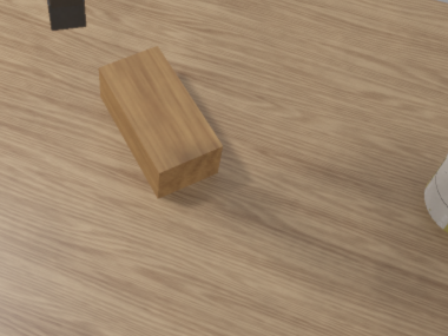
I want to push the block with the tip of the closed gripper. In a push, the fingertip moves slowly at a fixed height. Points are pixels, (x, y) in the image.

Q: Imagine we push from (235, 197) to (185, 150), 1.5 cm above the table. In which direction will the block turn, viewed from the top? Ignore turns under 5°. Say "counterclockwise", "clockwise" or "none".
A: none
